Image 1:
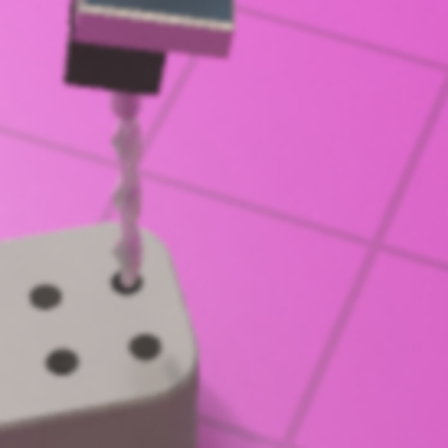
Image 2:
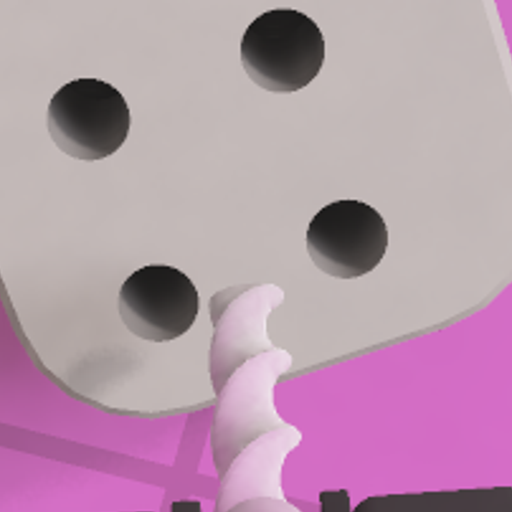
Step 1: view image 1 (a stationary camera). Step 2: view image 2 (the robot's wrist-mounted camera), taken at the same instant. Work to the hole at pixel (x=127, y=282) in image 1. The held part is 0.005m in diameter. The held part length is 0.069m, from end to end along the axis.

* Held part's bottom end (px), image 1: [128, 275]
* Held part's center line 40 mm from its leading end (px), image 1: [126, 99]
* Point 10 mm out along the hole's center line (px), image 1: [127, 241]
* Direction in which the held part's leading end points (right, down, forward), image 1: [-0.01, 0.80, 0.60]
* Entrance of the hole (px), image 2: [347, 239]
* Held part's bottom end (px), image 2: [246, 300]
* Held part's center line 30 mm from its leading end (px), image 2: [258, 477]
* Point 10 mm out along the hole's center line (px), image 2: [356, 285]
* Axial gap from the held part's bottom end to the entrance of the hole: 10 mm
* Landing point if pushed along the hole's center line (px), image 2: [242, 253]
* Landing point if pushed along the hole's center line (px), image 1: [127, 316]
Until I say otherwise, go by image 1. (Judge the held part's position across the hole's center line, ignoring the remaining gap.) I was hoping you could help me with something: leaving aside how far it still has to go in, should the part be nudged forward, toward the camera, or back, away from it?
back
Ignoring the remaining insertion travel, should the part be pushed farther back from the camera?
Yes.
